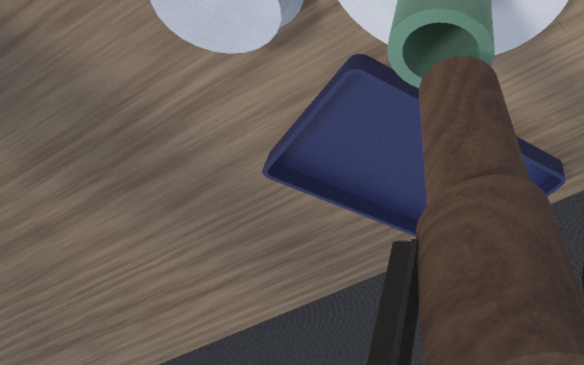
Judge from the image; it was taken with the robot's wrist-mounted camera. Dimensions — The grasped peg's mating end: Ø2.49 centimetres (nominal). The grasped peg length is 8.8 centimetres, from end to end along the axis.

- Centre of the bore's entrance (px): (441, 53)
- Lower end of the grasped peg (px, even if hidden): (458, 86)
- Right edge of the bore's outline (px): (479, 55)
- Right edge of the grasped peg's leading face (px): (491, 84)
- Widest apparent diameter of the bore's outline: 77 px
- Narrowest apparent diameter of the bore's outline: 60 px
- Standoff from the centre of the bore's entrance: 11.0 mm
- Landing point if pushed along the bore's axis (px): (459, 63)
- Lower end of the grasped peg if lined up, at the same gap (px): (439, 76)
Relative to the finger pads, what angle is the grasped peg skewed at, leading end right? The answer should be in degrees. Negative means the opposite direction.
-11.0
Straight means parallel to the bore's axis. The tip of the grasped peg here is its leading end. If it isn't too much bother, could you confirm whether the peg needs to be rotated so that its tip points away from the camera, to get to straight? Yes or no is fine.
No
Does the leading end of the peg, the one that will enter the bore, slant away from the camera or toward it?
away
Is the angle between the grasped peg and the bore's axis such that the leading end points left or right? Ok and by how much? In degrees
7.1° left
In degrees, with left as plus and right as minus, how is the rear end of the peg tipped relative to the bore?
-7.1°
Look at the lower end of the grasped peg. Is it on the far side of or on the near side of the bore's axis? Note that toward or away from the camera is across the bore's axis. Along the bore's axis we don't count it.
Far side
